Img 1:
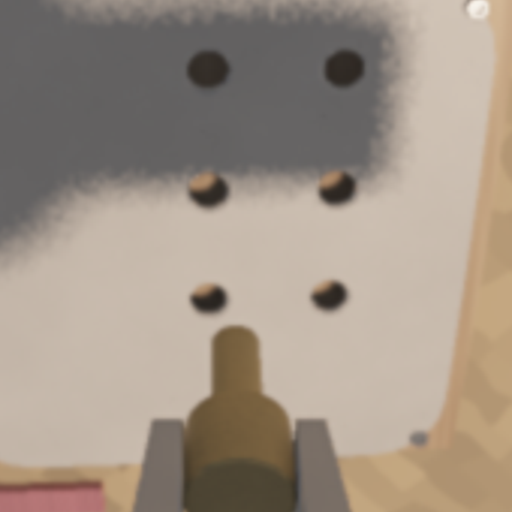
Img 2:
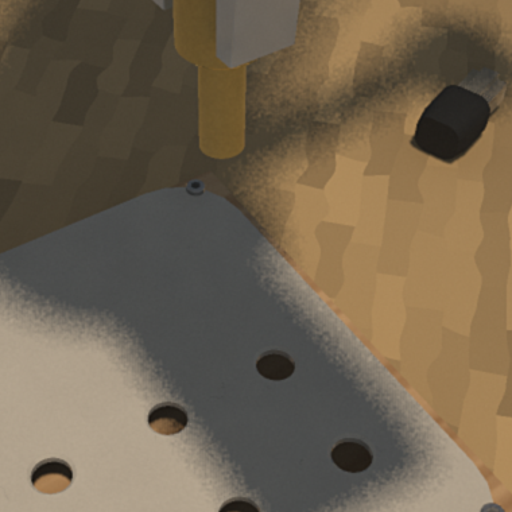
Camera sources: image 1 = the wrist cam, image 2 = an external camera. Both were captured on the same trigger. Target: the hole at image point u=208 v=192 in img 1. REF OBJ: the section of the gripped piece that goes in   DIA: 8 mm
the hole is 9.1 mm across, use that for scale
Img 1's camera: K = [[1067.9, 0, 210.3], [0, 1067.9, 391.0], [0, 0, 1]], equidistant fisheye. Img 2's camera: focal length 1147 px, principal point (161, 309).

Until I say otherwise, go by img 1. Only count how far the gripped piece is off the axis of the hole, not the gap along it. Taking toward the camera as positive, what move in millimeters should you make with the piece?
-11.1 mm
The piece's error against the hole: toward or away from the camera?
Toward
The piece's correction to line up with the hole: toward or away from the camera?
Away
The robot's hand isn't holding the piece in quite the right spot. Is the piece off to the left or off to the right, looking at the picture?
It's off to the right.
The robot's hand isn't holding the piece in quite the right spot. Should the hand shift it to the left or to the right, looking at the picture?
It should shift it to the left.
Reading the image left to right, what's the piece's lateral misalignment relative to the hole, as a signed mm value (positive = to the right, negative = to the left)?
+1.5 mm
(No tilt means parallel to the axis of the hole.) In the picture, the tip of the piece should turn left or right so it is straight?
left
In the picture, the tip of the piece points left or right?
right
